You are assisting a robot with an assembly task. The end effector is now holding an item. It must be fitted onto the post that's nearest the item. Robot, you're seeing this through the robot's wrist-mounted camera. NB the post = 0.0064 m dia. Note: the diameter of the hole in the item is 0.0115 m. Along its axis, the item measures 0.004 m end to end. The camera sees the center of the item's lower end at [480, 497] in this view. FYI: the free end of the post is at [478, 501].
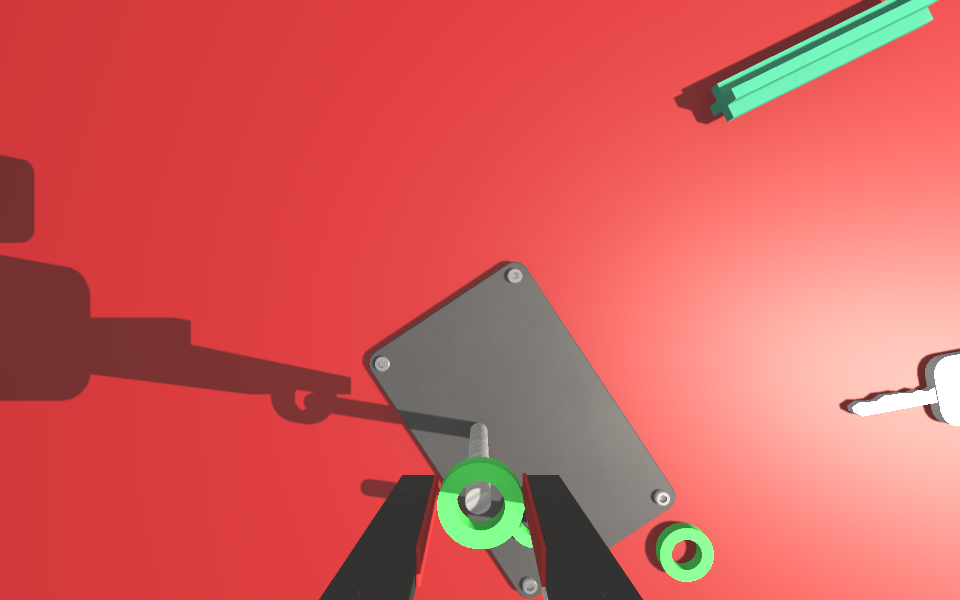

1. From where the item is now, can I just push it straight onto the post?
Yes. It's lined up and straight, so slide it straight on.

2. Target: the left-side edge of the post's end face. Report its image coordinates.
[465, 501]

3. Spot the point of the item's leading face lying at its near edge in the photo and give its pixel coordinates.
[480, 456]

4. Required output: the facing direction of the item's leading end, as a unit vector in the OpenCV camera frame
[0.01, 0.00, 1.00]

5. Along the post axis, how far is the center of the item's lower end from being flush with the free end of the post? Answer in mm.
1.2 mm

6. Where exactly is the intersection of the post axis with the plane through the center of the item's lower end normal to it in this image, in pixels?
[478, 503]

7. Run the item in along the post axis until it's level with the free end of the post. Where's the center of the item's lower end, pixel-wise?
[480, 495]
